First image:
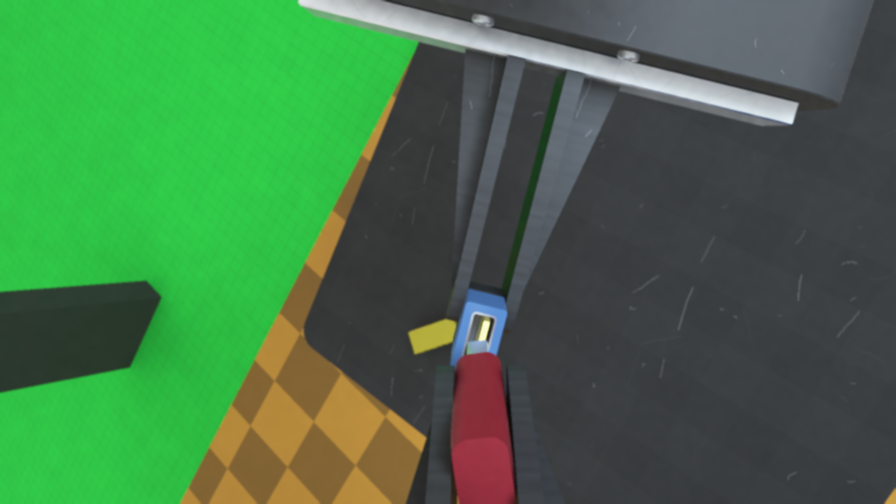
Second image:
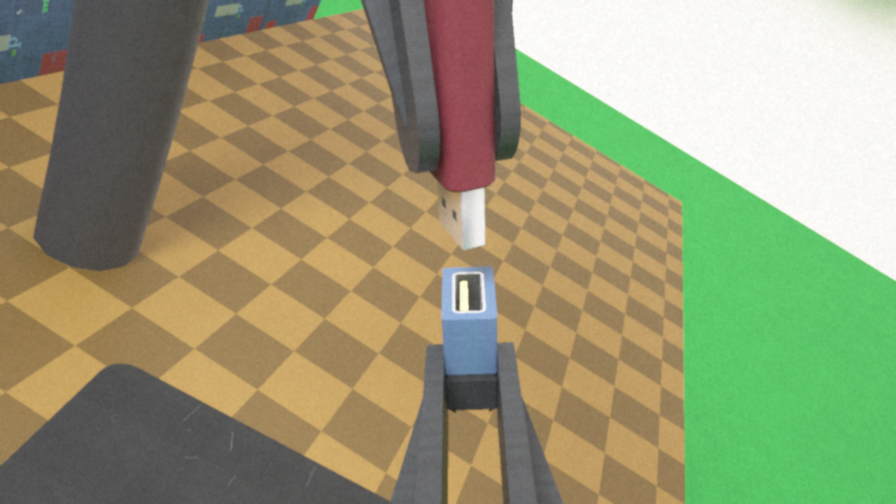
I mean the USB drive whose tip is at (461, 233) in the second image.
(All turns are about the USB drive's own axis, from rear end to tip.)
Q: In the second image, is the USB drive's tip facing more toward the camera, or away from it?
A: away

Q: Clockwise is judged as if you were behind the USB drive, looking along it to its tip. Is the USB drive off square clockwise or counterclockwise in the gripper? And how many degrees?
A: counterclockwise, 6°

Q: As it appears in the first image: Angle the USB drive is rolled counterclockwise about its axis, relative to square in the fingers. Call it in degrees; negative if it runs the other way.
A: 6

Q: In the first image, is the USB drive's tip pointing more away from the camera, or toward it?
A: away

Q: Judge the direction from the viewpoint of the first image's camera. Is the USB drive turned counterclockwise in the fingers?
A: yes
